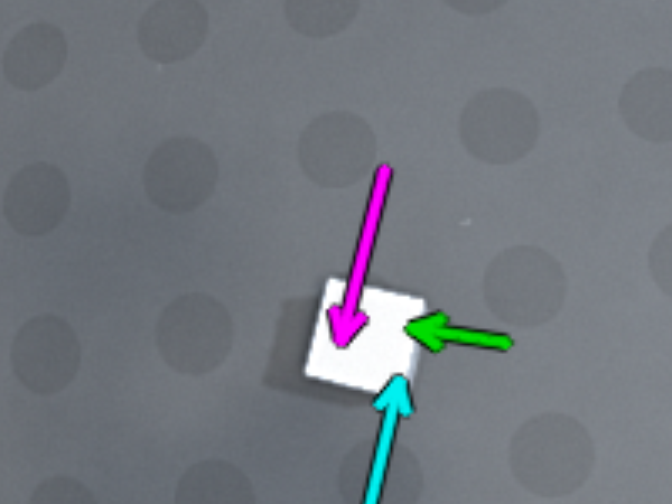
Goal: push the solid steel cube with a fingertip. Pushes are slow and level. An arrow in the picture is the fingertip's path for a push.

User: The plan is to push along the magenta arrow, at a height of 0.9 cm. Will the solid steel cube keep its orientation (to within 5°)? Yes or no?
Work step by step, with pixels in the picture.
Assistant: The push goes from [384, 170] to [341, 340].
In the picture, it goes mostly down.
The center of mass is at [370, 342].
The push's line passes left of the center of mass.
Pushing down, left of the center of mass, turns it counterclockwise.
Answer: No
